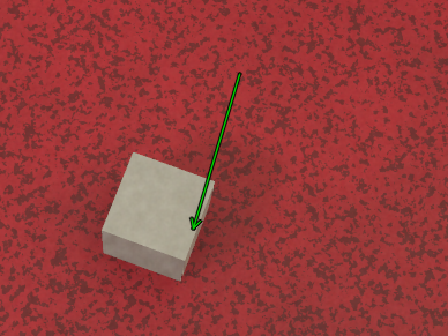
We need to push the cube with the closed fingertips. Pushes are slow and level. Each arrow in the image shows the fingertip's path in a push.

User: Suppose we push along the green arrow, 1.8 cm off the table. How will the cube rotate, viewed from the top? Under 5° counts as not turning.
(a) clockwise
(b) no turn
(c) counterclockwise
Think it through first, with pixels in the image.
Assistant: The push goes from (239, 73) to (193, 228).
In the image, it goes mostly down.
The center of mass is at (157, 218). Projected to the push's height, it's at (158, 212).
The push's line passes right of the center of mass.
Pushing down, right of the center of mass, turns it clockwise.
Answer: a
